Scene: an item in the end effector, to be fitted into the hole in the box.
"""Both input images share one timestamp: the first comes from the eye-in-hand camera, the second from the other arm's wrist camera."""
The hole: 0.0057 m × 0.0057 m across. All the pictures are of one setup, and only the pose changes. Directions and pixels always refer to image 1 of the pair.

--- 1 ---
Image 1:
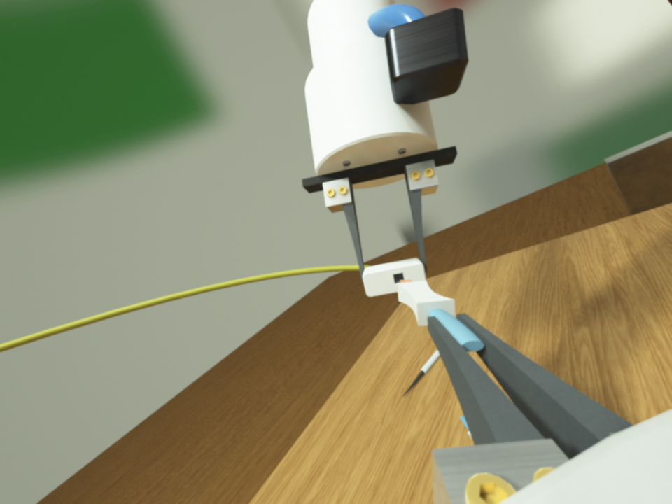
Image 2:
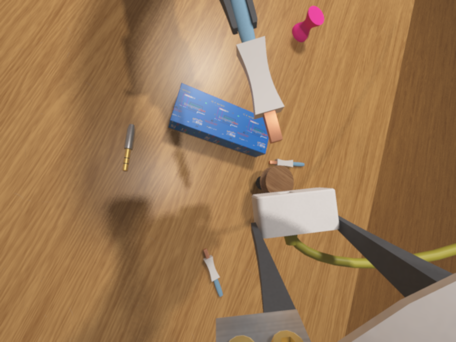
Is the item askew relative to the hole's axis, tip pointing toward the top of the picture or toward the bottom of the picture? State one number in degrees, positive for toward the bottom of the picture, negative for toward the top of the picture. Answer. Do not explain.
2
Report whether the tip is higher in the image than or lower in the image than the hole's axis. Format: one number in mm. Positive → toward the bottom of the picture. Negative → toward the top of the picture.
-2.6
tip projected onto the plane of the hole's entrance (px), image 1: [402, 274]
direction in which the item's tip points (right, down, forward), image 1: [0.00, -0.10, 0.99]

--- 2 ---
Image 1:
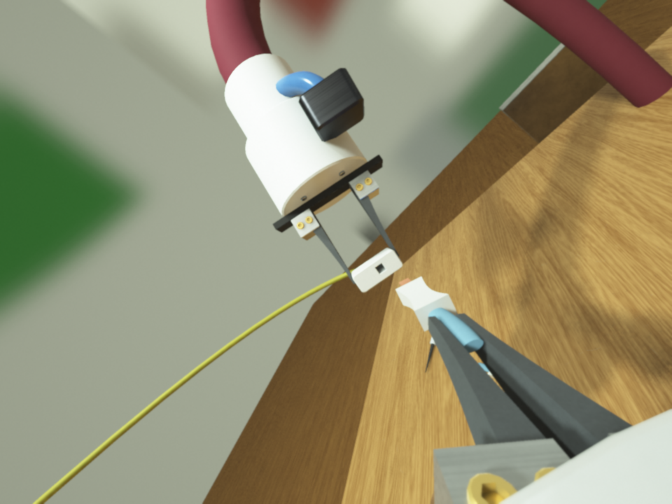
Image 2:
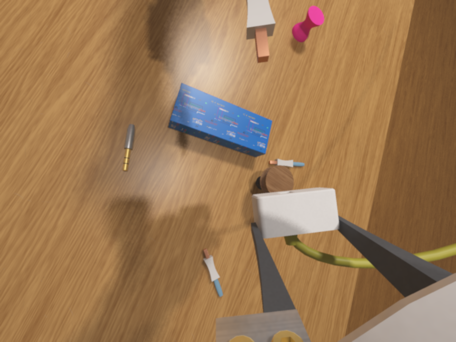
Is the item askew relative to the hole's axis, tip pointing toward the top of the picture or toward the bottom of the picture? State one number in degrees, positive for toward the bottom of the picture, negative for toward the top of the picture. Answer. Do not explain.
0
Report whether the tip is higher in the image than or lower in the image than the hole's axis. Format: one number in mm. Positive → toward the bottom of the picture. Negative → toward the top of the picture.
-2.3
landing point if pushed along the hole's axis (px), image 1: [384, 265]
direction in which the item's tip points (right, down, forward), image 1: [0.00, -0.10, 0.99]
